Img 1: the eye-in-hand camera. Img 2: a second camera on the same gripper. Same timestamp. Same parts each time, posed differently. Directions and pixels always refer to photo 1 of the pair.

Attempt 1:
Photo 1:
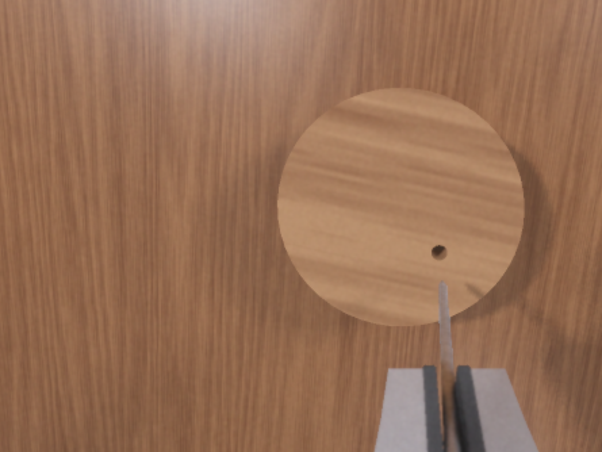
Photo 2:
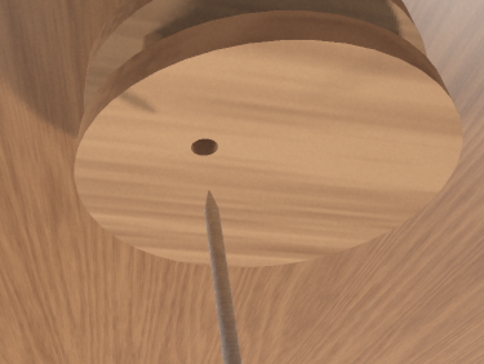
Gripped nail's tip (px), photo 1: (442, 280)
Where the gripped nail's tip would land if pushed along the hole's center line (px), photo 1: (438, 262)

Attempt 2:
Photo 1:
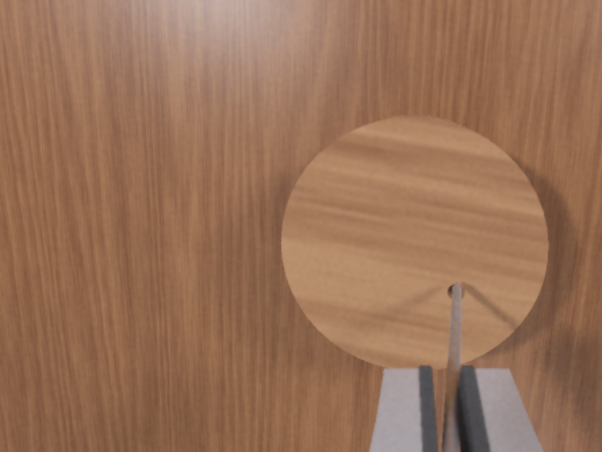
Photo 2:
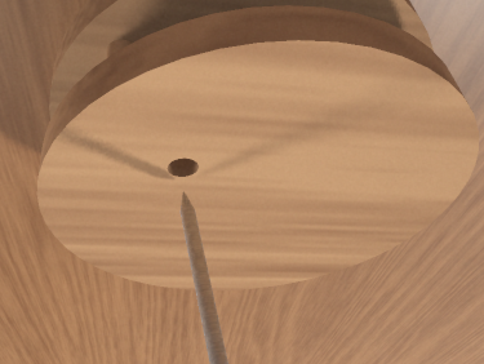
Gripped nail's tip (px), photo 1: (457, 282)
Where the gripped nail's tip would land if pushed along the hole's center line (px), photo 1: (456, 278)

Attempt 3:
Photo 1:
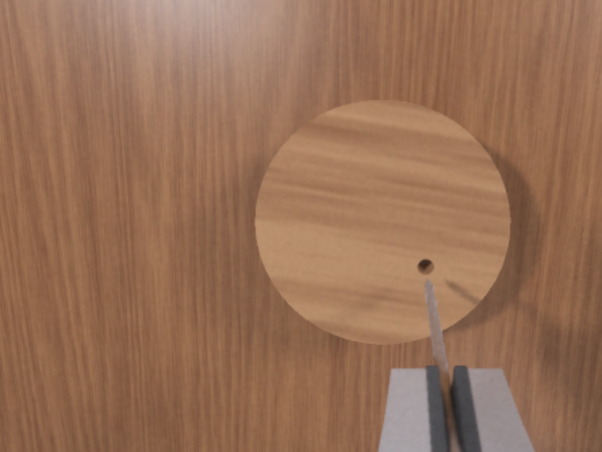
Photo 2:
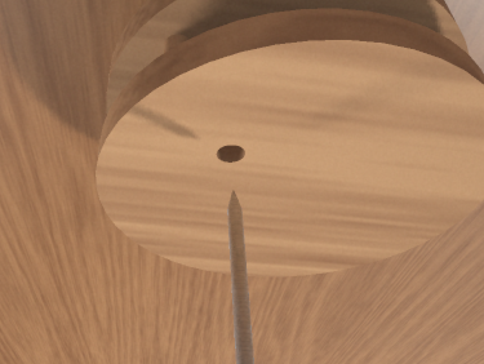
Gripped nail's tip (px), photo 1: (427, 279)
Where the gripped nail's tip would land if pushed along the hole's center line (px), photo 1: (425, 267)
